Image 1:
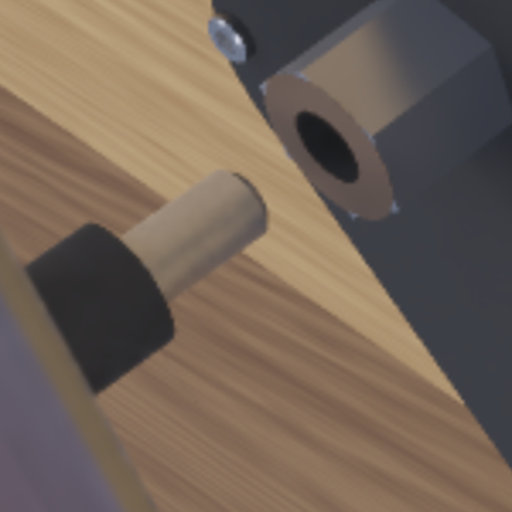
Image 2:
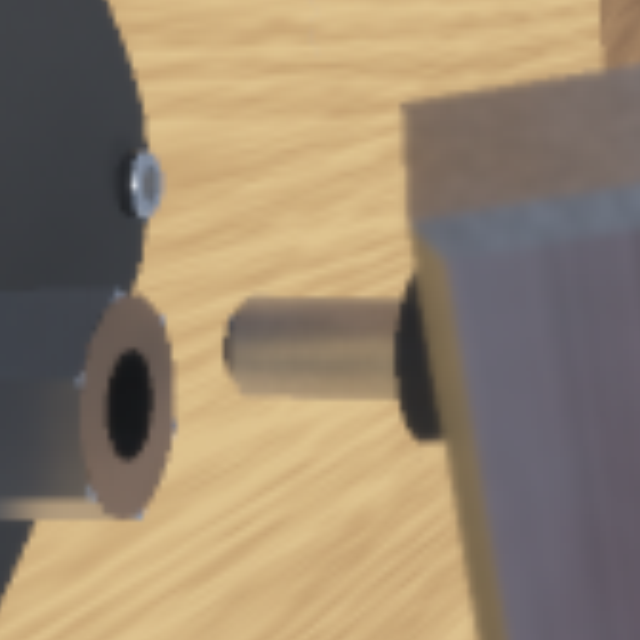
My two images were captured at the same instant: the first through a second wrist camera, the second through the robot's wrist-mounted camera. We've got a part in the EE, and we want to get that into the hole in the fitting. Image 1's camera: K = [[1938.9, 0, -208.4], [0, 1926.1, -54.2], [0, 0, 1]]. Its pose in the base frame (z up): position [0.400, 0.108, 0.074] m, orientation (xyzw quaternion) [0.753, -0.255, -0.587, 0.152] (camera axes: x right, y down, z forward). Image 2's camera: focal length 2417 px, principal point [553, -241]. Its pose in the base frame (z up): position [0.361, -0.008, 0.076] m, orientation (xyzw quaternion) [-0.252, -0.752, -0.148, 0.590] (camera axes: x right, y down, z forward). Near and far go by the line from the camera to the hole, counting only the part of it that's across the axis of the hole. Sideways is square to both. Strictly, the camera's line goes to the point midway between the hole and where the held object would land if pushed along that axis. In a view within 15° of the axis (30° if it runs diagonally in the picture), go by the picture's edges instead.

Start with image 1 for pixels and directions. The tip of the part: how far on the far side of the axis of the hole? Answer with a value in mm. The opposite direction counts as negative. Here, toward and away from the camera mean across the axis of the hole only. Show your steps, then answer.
Image 1: leading end at [248, 196], hole at [327, 146]
Image 2: leading end at [236, 345], hole at [129, 405]
Let g be the gap along the axis, d the offset away from image 1's camera, and s the offset downward in image 1
s ≈ -0.5 mm
In image 1 it looks 6.4 mm out along the axis: 0.91 g + 0.41 d = 6.4
In image 2 it looks -3.1 mm across the axis (down is positive): -0.85 d - 0.53 s = -3.1
Solving: g = 5.2 mm, d = 4.0 mm
Answer: +4.0
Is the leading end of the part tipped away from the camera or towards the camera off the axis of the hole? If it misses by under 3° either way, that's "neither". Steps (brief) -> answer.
Leading end at [248, 196]
10 mm back along its center line: [138, 274]
If it were straight, that would be at [139, 278]
The difference has a component of 1.1 px towards the camera
At about 4.52 px/mm, that's 1.1 / 4.52 = 0.2 mm
Its rear end leans asin(0.2 / 10) = 1° that way, so its leading end points away from the camera
Answer: neither
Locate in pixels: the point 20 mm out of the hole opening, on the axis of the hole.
[103, 315]
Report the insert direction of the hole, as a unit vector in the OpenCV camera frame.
[0.81, -0.53, 0.26]
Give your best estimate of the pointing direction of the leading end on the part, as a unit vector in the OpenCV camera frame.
[0.82, -0.50, 0.28]
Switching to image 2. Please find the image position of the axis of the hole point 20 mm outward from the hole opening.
[477, 402]
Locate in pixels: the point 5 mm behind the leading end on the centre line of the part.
[321, 347]
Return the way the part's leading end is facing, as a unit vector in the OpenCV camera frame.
[-0.96, 0.04, 0.26]
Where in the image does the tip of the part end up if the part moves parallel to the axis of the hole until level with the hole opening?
[151, 346]
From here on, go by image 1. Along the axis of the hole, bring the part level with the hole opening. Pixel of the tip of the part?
[303, 154]
